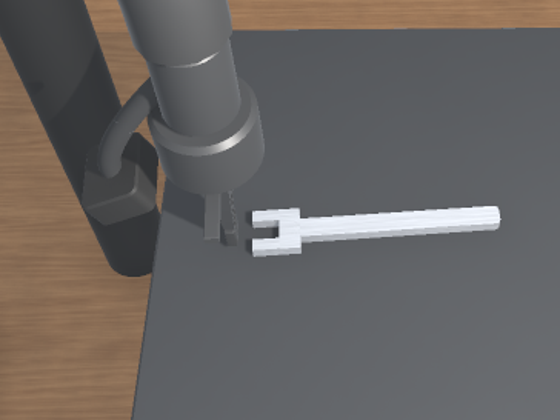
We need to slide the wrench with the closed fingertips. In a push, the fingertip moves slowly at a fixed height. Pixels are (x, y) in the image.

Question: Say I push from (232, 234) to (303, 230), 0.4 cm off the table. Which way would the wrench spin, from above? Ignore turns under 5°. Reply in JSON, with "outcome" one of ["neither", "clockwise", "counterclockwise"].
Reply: {"outcome": "neither"}
